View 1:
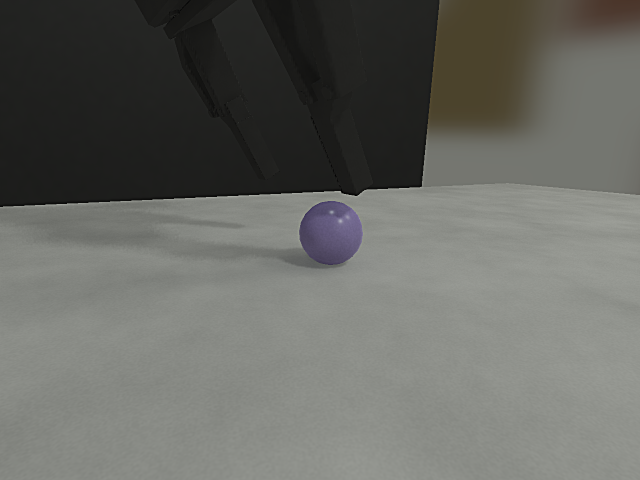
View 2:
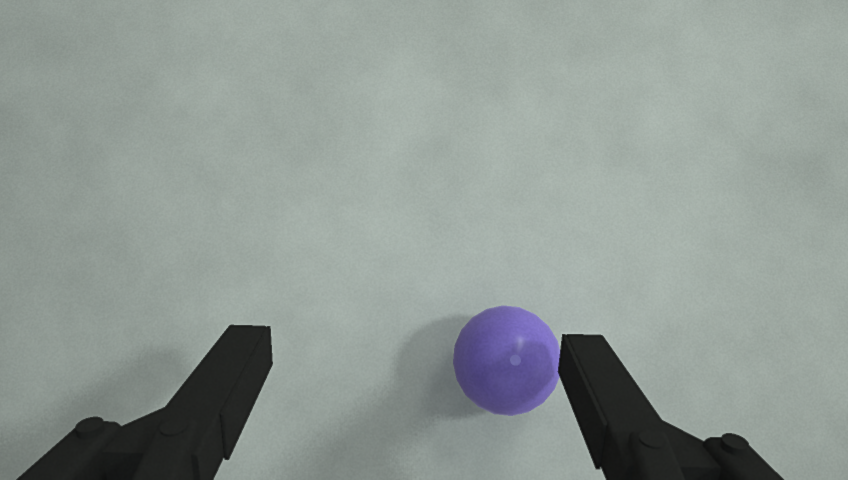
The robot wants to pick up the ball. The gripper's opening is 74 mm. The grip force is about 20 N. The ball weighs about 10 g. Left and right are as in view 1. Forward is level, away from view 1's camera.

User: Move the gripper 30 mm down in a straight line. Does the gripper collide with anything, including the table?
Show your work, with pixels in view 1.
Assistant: Path of the gripper's tip: [305, 180] to [304, 234]
Height above the table: 39 mm to 9 mm
After 10 mm, a finger hits the ball at [341, 214].
Answer: Yes
